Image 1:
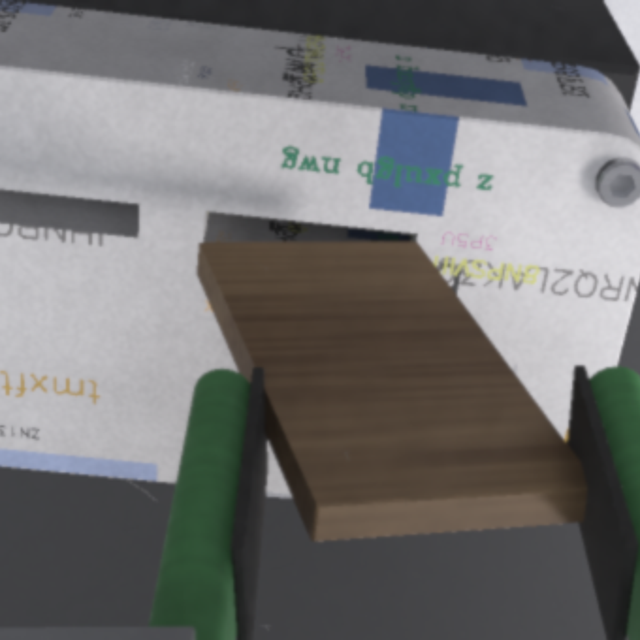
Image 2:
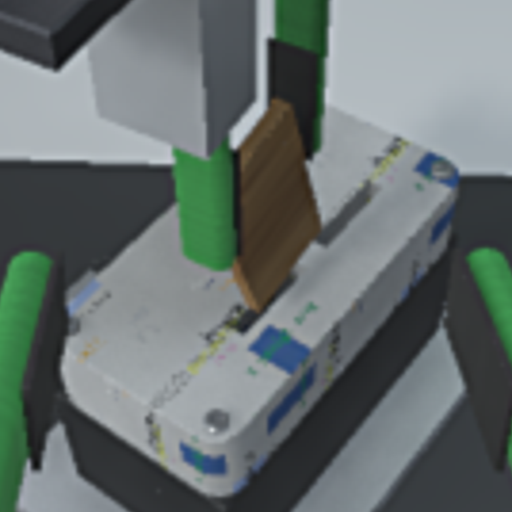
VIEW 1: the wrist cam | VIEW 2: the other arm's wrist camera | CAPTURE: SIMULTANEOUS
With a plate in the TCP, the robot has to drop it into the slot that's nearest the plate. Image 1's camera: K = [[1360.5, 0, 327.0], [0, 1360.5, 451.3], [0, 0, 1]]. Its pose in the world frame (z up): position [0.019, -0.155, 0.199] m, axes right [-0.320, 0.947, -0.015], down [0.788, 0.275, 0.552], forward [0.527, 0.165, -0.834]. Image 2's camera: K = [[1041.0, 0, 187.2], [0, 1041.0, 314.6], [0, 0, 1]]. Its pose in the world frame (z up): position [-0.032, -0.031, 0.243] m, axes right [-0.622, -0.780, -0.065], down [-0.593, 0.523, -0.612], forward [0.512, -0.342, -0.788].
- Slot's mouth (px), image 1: (309, 239)
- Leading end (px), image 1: (308, 256)
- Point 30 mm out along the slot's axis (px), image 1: (302, 358)
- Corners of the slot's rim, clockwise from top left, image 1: (204, 211), (417, 233), (412, 267), (202, 244)
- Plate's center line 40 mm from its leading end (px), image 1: (422, 452)
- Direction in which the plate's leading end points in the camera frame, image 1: [-0.27, -0.55, 0.79]
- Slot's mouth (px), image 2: (269, 296)
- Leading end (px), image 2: (285, 266)
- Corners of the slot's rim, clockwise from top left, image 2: (293, 259), (308, 267), (244, 336), (229, 327)
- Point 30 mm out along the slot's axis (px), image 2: (269, 212)
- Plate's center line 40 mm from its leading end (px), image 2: (253, 176)
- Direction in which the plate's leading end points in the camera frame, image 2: [0.24, 0.40, 0.88]
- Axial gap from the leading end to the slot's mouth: 14 mm
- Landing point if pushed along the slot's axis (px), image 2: (284, 304)
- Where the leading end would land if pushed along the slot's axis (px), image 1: (311, 206)
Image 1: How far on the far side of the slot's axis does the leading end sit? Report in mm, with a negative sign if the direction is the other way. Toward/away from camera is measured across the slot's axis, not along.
-4
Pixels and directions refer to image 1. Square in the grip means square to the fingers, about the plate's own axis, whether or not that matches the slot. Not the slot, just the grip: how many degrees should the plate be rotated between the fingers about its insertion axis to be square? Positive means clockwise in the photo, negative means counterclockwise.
-8°
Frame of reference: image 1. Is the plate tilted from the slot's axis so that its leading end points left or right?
Left
